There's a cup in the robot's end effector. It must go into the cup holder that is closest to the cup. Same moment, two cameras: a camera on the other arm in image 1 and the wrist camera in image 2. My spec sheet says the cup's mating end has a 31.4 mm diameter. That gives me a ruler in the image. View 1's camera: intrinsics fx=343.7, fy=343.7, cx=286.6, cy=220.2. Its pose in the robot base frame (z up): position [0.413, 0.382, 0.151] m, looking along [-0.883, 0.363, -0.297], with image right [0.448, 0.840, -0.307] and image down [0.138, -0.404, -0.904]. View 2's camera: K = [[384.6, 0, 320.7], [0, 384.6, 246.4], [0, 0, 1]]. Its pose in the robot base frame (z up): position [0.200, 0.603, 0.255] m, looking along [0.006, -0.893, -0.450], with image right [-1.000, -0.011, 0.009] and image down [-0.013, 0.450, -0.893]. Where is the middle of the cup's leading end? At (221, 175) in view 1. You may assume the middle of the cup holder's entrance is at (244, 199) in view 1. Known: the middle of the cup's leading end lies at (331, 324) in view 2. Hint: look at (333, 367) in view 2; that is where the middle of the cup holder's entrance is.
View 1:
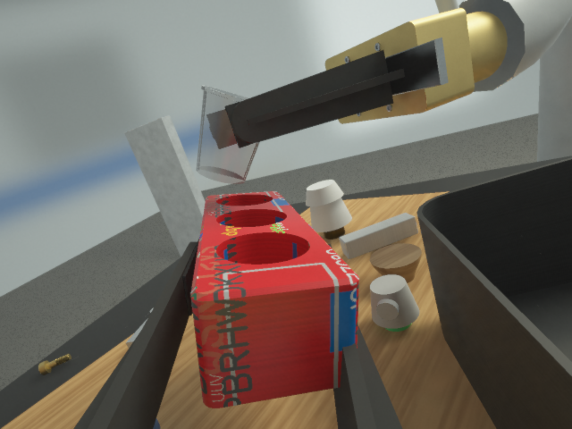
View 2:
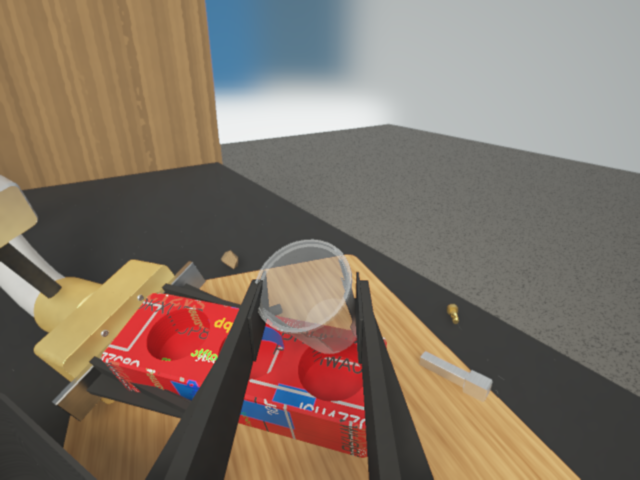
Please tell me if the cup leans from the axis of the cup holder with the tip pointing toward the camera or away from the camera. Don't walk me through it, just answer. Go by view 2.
away

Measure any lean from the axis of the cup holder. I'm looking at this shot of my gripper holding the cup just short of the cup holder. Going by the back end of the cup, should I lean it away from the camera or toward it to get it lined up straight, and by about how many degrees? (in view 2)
Away from the camera, 13°

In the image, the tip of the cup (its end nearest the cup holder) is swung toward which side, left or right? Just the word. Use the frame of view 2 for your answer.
right

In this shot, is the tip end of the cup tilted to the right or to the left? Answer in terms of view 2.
It's tilted to the right.

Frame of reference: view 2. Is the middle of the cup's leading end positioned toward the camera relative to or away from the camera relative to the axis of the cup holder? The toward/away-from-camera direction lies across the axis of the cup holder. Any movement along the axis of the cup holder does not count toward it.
away

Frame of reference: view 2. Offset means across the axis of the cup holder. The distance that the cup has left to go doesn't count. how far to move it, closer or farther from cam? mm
closer, 14.9 mm
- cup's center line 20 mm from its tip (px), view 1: (228, 144)
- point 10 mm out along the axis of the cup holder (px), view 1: (244, 184)
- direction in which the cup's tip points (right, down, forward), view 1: [-0.28, 0.90, 0.32]
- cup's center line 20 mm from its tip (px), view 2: (320, 309)
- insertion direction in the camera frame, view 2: [0.08, 0.74, 0.67]
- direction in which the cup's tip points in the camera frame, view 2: [0.29, 0.52, 0.80]
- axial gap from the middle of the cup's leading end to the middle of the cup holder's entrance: 17.6 mm
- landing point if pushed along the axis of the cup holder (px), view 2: (333, 343)
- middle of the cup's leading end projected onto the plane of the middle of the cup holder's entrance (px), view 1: (223, 202)
